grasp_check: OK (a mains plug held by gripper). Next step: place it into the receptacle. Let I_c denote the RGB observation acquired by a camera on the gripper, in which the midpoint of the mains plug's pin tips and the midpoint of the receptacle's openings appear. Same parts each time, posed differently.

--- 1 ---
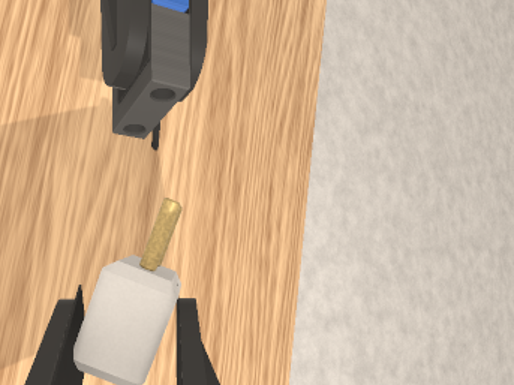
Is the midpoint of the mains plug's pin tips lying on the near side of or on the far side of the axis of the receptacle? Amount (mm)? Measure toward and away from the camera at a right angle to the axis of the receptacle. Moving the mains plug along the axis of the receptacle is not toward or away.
2.9 mm to the far side

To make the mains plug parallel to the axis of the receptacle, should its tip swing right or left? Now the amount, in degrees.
21° left

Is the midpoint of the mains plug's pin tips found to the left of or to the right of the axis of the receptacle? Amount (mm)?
6.6 mm right

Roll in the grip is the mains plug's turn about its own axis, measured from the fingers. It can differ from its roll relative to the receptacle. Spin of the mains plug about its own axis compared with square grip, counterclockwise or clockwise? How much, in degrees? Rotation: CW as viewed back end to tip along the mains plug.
3° counterclockwise

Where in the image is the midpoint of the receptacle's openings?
(147, 113)

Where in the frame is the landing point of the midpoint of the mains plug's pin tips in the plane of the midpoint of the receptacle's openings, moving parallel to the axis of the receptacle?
(173, 118)

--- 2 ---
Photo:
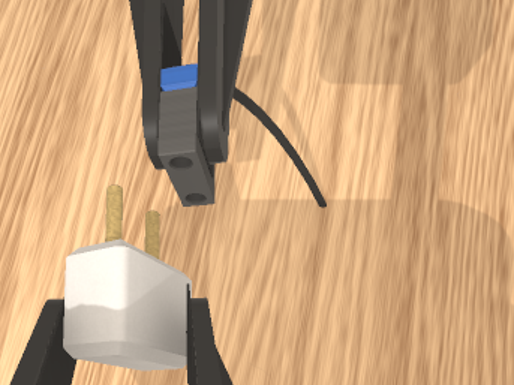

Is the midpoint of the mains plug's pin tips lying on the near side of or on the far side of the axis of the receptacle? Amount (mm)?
4.2 mm to the far side

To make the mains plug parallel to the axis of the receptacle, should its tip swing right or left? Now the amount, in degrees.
2° right

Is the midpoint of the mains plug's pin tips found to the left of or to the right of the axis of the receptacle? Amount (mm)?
14.8 mm left

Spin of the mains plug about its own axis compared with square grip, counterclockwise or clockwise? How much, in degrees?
30° counterclockwise

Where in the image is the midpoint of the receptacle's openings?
(188, 182)

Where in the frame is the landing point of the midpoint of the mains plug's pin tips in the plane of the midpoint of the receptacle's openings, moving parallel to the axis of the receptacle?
(135, 187)

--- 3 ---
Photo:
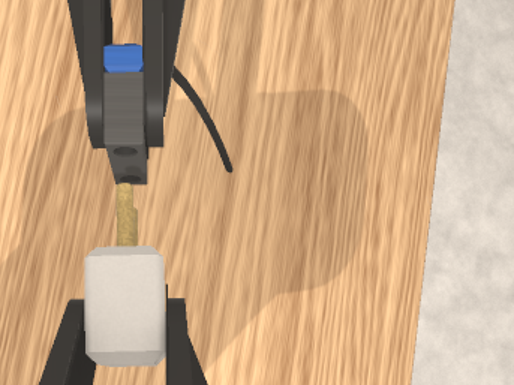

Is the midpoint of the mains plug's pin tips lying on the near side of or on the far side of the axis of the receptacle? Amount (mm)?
0.4 mm to the far side

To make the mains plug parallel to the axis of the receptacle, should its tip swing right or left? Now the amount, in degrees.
1° right

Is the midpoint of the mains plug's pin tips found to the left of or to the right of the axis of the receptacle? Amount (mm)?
0.3 mm left

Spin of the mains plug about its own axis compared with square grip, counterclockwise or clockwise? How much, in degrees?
0°

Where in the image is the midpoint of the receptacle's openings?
(128, 166)

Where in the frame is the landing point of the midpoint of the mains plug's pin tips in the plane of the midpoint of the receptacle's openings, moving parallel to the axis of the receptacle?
(127, 167)

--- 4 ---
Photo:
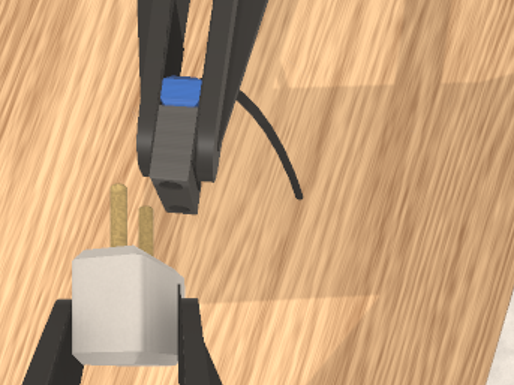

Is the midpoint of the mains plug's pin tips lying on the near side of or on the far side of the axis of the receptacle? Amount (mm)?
1.6 mm to the far side

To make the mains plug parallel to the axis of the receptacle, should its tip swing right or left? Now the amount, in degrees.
8° right

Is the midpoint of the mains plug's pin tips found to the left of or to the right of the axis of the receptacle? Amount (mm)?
11.5 mm left

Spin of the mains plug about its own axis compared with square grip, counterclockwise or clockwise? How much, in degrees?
19° counterclockwise

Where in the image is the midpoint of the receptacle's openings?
(175, 198)

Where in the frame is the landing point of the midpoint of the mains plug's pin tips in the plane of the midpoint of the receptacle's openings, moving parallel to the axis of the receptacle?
(133, 193)

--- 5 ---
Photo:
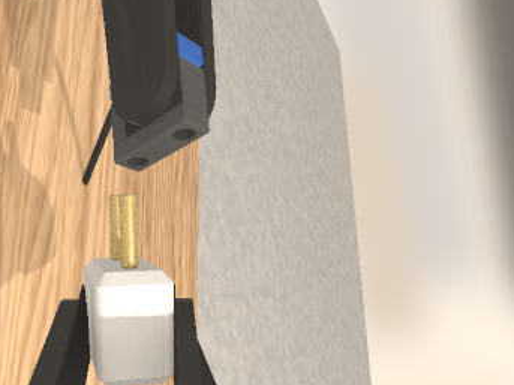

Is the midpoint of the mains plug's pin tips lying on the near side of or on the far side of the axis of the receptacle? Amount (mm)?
11.8 mm to the near side

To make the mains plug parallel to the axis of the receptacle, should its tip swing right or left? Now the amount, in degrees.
3° left

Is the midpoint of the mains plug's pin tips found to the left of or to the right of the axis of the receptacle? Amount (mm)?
11.0 mm left

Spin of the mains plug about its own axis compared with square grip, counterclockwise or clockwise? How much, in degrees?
13° clockwise

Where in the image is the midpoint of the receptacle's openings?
(160, 149)

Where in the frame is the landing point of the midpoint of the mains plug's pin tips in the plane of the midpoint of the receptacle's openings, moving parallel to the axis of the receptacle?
(117, 129)

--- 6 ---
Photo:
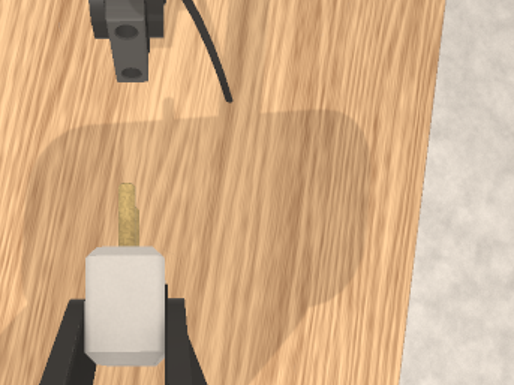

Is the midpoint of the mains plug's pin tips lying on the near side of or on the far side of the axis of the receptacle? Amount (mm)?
0.0 mm

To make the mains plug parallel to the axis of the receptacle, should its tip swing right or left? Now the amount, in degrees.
0°

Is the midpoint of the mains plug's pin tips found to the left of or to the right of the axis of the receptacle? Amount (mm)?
0.0 mm

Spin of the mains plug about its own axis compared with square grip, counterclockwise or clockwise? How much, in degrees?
0°

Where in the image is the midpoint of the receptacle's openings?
(129, 54)

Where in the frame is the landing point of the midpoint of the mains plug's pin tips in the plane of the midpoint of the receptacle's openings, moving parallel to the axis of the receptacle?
(129, 54)

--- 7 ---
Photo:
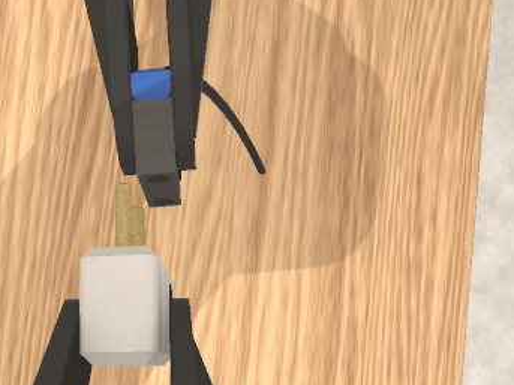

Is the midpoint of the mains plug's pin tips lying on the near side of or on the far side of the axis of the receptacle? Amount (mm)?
1.7 mm to the far side

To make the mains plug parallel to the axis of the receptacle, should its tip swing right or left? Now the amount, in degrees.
3° left

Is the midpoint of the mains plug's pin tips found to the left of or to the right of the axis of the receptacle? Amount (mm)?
8.3 mm left

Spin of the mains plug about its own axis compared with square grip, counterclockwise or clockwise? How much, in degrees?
7° counterclockwise

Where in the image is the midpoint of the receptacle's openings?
(161, 191)

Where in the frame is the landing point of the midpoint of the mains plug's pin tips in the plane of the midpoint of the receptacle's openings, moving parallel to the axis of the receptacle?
(131, 195)

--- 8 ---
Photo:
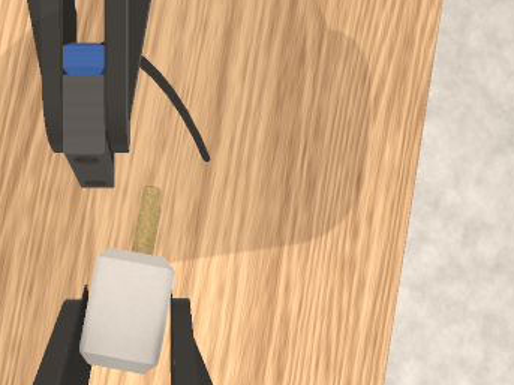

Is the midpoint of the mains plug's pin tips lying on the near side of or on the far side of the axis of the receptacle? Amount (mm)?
2.6 mm to the far side

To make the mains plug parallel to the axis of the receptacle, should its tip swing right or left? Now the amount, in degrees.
11° left

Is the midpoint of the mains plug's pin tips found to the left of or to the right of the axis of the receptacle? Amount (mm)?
16.4 mm right

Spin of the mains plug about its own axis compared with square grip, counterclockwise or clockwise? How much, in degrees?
0°

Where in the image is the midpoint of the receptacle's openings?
(91, 172)

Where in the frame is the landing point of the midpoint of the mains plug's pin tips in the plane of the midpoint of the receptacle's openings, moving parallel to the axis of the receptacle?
(153, 176)
